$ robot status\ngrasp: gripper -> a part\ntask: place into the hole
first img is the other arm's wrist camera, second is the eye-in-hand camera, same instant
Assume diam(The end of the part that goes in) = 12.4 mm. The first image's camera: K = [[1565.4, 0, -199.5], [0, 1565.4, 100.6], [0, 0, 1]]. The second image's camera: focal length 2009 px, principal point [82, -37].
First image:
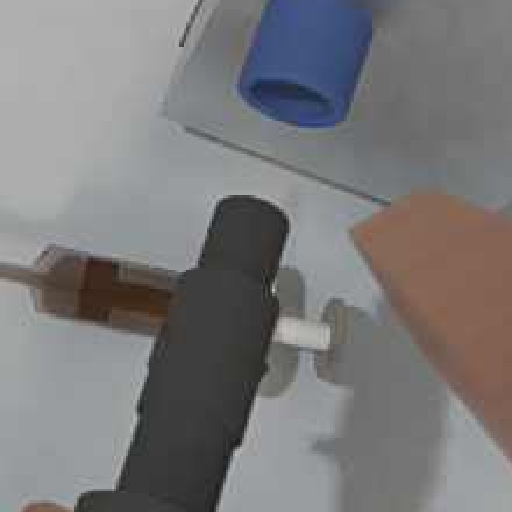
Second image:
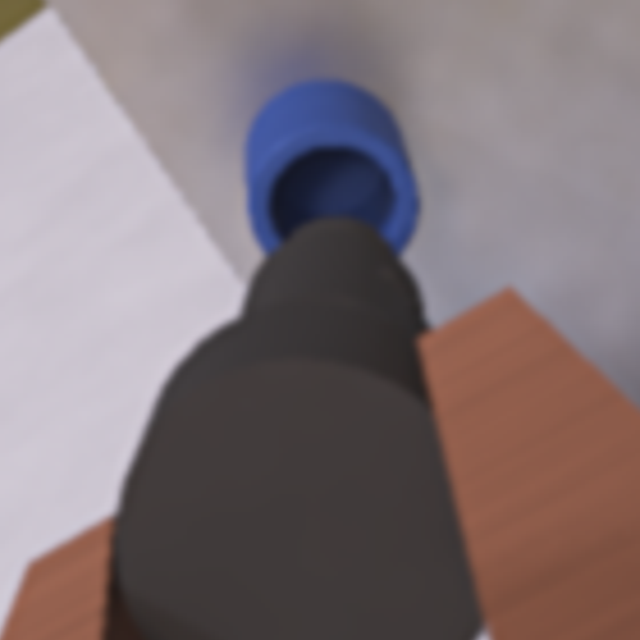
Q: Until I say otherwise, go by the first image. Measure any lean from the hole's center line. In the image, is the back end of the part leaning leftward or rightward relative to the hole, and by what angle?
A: Rightward, 2°

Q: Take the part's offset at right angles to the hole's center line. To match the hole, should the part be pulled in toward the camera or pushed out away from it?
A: Pushed out

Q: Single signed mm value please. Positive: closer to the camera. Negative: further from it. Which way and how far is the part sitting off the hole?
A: 1.7

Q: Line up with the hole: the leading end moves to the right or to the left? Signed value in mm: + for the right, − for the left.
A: -0.3

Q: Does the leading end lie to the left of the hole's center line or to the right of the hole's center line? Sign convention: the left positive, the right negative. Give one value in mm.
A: -0.3

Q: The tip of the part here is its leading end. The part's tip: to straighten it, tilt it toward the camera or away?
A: Toward, by 11°.

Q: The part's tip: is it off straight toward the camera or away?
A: Away, by 11°.
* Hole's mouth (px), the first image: [290, 102]
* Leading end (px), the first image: [253, 215]
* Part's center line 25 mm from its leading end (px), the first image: [213, 343]
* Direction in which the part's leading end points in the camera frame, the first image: [0.39, -0.78, 0.49]
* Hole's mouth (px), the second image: [333, 207]
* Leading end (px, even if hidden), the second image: [339, 276]
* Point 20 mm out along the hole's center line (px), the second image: [346, 279]
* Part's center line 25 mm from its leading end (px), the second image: [330, 345]
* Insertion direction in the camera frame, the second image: [0.06, -0.24, 0.97]
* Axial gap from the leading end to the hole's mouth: 22.8 mm
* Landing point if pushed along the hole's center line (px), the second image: [325, 194]
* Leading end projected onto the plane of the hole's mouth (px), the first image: [293, 98]
